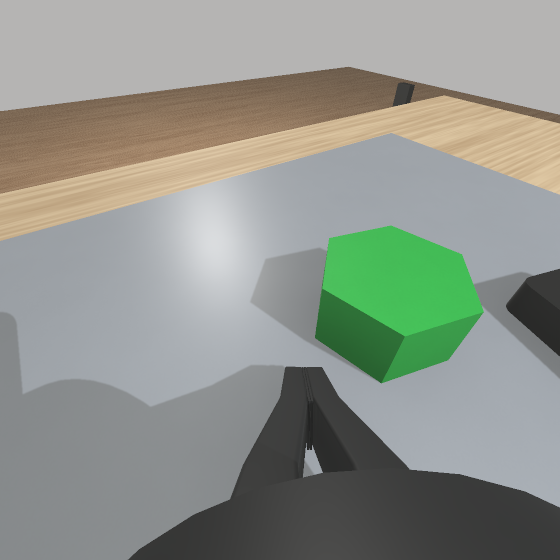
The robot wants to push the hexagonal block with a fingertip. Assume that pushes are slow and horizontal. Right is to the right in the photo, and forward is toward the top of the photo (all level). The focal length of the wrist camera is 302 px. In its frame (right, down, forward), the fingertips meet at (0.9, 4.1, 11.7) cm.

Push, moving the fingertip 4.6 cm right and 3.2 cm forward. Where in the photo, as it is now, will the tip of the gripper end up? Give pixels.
(398, 321)

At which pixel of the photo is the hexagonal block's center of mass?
(386, 297)

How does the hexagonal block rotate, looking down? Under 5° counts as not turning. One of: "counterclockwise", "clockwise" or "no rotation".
counterclockwise
